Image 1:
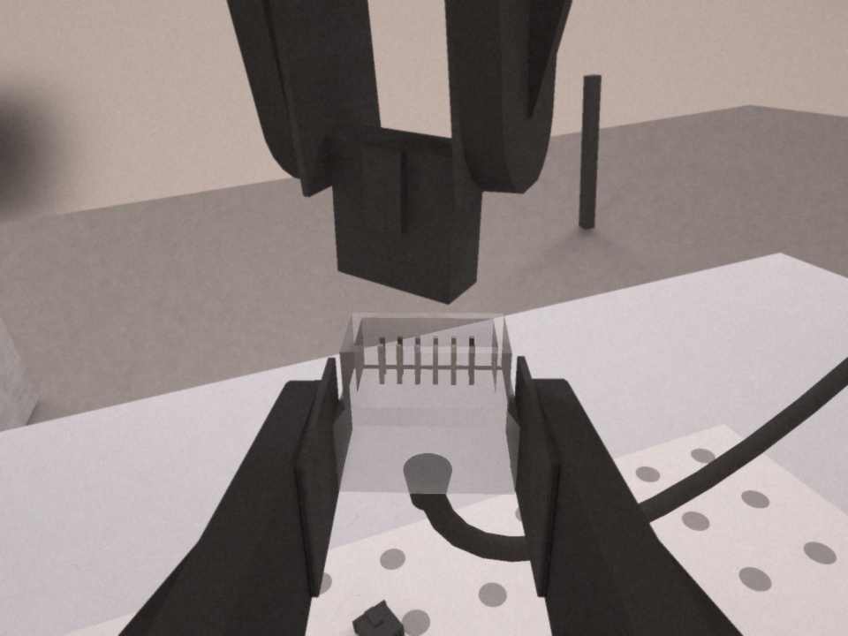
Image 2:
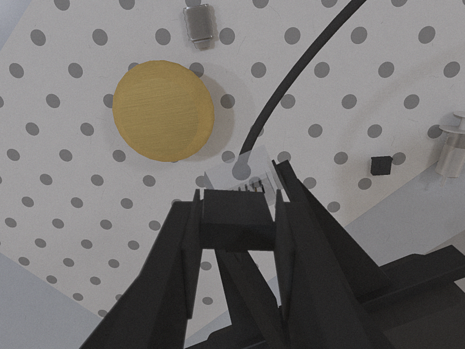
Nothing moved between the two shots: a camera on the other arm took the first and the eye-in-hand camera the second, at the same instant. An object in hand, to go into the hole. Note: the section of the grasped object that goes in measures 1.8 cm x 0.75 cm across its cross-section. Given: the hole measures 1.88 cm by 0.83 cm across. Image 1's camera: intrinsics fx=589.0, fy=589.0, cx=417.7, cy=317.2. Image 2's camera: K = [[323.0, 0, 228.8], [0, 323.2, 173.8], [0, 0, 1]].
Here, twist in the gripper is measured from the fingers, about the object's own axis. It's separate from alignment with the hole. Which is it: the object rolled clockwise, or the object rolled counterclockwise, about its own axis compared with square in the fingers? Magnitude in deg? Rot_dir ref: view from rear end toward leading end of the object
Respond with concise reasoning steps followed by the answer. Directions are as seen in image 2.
Across its leading end, its midline runs from (203, 199) to (261, 202)
Square in the fingers, that would run from (203, 202) to (261, 199)
So it's rolled about 6° clockwise
Final answer: clockwise, 6°
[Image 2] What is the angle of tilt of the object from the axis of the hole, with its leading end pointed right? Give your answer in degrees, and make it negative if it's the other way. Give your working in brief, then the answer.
Leading end at (232, 200)
10 mm back along its center line: (235, 218)
If it were straight, that would be at (233, 217)
The difference has a component of 1.5 px right
At about 3.59 px/mm, that's 1.5 / 3.59 = 0.4 mm
Its rear end leans asin(0.4 / 10) = 2° that way, so its leading end points left
Final answer: -2
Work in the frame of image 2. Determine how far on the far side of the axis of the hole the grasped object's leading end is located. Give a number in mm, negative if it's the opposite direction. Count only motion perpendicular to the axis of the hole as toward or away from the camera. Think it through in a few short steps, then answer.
Image 2: leading end at (232, 200), hole at (245, 199)
Image 1: leading end at (405, 278), hole at (426, 331)
Let g be the gap along the axis, d the offset away from image 2's camera, and s the offset to the right in image 2
s ≈ -4.1 mm
In image 2 it looks 0.0 mm out along the axis: 0.45 g + 0.89 d + 0.04 s = 0.0
In image 1 it looks 7.4 mm out along the axis: 0.88 g - 0.44 d - 0.16 s = 7.4
Solving: g = 6.2 mm, d = -2.9 mm
Final answer: -2.9
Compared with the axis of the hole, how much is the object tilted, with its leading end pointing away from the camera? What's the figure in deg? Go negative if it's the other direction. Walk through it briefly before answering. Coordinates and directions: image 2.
Leading end at (232, 200)
10 mm back along its center line: (235, 218)
If it were straight, that would be at (233, 217)
The difference has a component of 1.5 px away from the camera
At about 3.14 px/mm, that's 1.5 / 3.14 = 0.5 mm
Its rear end leans asin(0.5 / 10) = 3° that way, so its leading end points toward the camera
Final answer: -3
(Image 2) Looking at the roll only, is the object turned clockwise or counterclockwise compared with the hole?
clockwise
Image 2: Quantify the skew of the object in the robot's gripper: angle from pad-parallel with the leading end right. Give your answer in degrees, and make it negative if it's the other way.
-5
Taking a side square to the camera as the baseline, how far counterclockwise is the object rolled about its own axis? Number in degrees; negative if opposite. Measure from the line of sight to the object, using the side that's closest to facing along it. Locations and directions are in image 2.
-13
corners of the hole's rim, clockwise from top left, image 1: (361, 317), (493, 318), (498, 347), (353, 345)
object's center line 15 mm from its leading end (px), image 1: (405, 170)
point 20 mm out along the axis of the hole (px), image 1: (425, 185)
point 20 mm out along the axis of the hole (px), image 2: (250, 232)
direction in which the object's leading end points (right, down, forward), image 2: [-0.07, -0.42, 0.90]
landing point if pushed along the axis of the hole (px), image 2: (232, 192)
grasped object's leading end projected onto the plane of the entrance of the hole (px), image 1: (406, 317)
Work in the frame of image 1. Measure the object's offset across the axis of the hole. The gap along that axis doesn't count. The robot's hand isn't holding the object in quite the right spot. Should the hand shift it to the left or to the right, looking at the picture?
It should shift it to the right.
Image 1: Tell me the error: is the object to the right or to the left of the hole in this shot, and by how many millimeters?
To the left, 2.7 millimeters
